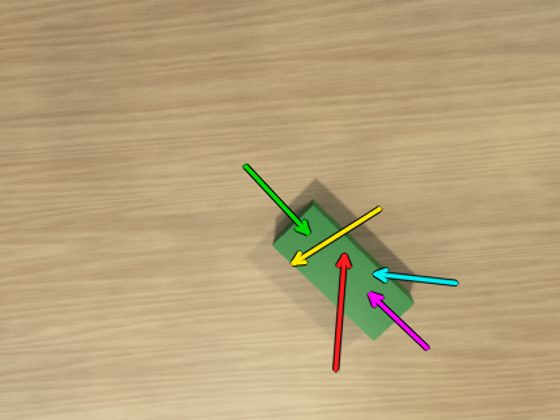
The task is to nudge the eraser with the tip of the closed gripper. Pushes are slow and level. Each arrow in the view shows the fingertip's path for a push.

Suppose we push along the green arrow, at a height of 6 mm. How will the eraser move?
It slides along with almost no turn.
